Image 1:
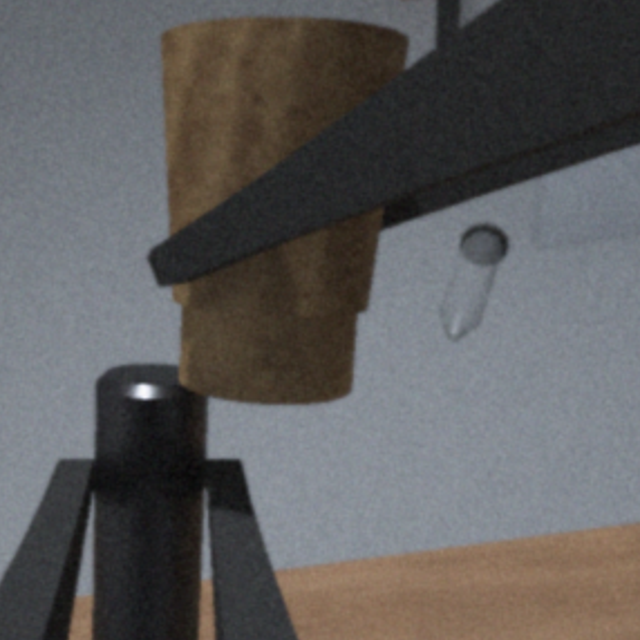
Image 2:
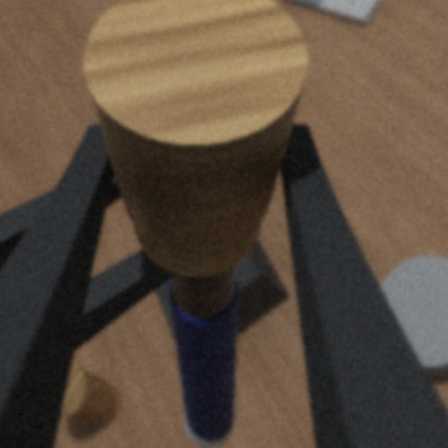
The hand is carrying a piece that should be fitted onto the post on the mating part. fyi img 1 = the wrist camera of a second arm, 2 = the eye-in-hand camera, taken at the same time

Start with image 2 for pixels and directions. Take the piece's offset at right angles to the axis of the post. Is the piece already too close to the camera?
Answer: Yes
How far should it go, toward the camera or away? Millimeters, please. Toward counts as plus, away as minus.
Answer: -15 mm
